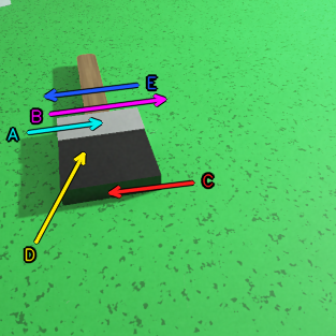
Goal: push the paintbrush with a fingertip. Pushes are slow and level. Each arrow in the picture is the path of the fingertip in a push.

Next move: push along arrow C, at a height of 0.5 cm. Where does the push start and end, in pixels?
From (192, 182) to (110, 192)

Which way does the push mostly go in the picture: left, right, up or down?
left

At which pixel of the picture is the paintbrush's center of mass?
(99, 124)

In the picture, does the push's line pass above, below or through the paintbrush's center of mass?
Below it

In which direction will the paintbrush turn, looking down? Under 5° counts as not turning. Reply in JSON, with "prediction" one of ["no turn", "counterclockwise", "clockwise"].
{"prediction": "clockwise"}
